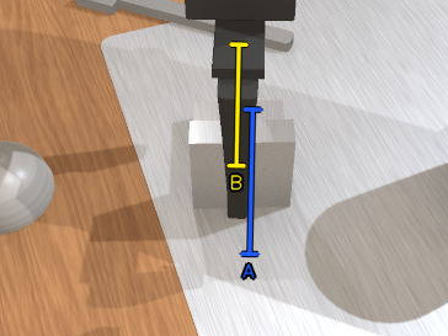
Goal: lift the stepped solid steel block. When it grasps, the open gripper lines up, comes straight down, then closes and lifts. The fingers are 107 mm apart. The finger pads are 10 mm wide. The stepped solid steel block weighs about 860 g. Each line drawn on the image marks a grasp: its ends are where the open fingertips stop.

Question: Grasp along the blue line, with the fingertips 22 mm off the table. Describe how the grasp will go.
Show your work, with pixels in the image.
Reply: Open fingertips: (249, 253) and (252, 109)
Way in: clear.
The fingers overlap it by 38 mm from their tips.
Width at the pads: 17 mm
Once gripped, the pads press on it head-on.
Weight: about 860 g
Center of mass: (240, 153), 18 mm horizontally from the middle of where it's gripped
The pads can hold that.
Answer: It's held firmly, and lifts cleanly.
